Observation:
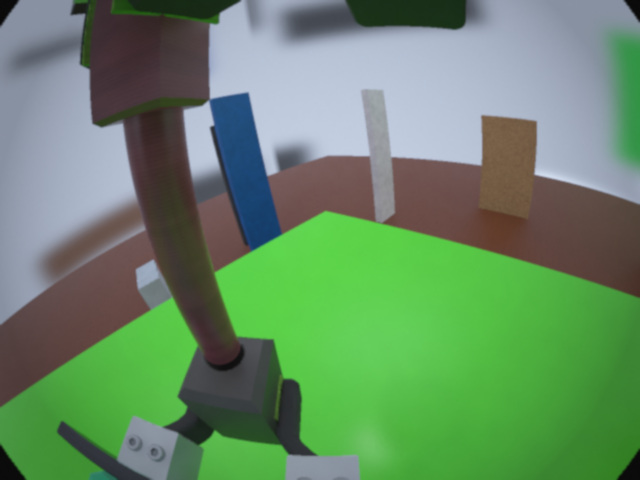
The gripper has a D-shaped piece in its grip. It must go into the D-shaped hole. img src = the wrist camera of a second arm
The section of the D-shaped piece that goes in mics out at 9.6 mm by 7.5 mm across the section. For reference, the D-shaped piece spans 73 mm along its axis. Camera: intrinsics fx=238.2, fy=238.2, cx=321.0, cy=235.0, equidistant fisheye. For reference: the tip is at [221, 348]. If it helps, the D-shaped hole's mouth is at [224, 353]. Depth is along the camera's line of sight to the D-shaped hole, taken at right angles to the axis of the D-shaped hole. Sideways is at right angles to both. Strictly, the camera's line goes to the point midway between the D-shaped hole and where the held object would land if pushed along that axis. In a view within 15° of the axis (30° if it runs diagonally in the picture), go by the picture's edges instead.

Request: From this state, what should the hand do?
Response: It's lined up and straight, so push it straight in.
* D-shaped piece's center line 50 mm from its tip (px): [153, 119]
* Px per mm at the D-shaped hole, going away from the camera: 3.1
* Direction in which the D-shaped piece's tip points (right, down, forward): [0.01, 0.88, 0.48]
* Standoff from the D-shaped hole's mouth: 2.2 mm
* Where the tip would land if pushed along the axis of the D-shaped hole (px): [223, 353]
